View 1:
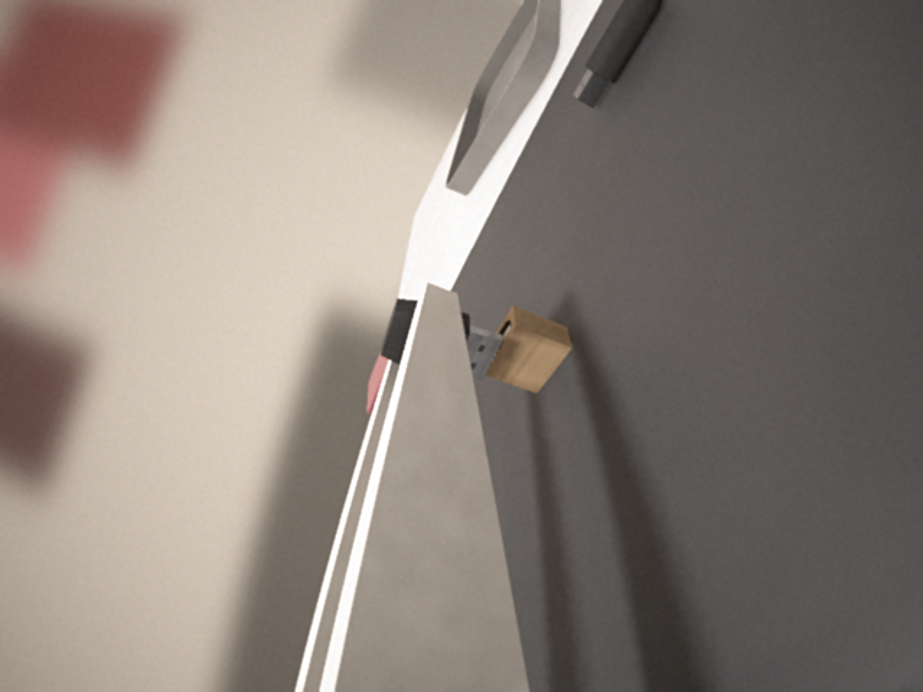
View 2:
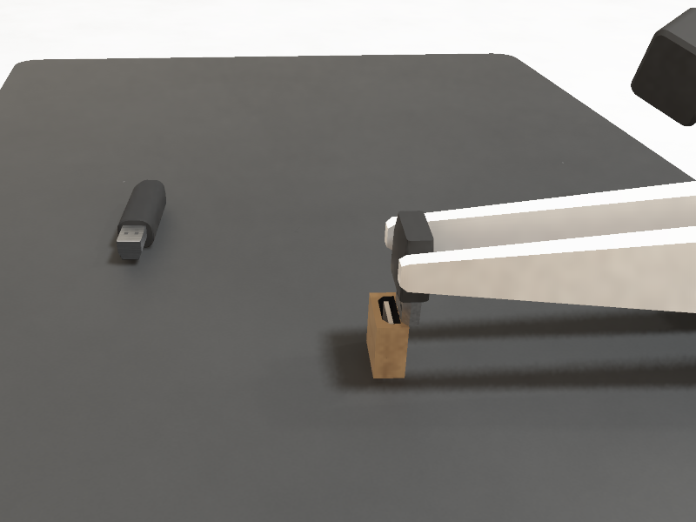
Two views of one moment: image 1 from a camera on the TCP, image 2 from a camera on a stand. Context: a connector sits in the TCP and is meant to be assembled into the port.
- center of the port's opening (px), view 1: (497, 340)
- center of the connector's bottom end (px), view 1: (492, 356)
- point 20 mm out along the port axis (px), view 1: (428, 314)
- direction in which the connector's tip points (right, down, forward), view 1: [0.94, 0.26, 0.21]
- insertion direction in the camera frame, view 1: [0.91, 0.33, 0.26]
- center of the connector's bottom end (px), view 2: (406, 311)
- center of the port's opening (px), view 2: (388, 309)
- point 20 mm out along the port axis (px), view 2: (393, 246)
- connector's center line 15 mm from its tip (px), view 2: (410, 266)
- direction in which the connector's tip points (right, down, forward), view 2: [-0.05, 0.83, 0.56]
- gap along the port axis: 0.8 mm
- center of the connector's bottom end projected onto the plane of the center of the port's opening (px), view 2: (405, 313)
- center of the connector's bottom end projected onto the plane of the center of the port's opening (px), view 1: (494, 357)

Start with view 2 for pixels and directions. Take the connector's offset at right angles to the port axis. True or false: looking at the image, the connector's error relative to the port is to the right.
True

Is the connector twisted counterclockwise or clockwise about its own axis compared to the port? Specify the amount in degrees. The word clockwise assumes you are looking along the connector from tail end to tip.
2° counterclockwise

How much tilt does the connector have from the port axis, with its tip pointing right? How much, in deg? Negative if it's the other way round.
-1

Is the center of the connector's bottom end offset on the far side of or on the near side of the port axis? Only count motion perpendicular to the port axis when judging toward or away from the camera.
near side

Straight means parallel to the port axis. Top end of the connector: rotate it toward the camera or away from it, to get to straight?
Away

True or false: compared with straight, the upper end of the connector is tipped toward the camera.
True
